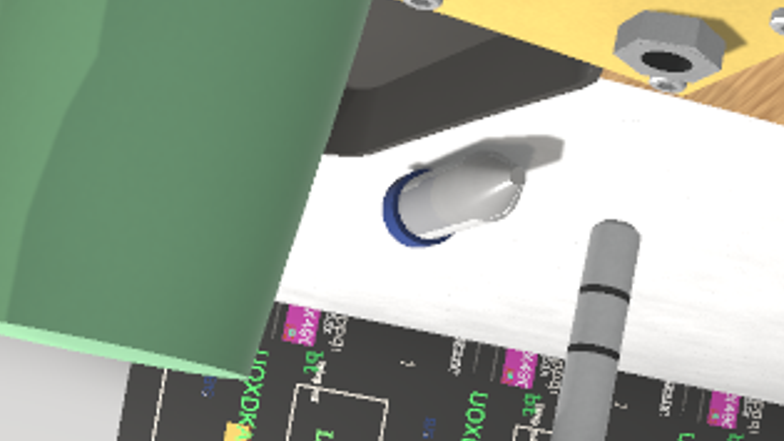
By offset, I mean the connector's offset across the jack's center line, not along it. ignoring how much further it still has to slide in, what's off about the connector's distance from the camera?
it's too close

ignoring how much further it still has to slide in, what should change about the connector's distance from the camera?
make it farther

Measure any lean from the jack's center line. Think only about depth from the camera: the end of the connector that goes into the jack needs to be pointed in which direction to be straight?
Toward the camera

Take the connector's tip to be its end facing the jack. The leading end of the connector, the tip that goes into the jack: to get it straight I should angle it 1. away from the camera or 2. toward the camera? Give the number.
2

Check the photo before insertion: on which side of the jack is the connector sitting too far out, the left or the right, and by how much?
The left, 2.2 mm

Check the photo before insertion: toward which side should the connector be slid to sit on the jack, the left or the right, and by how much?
The right, 2.2 mm
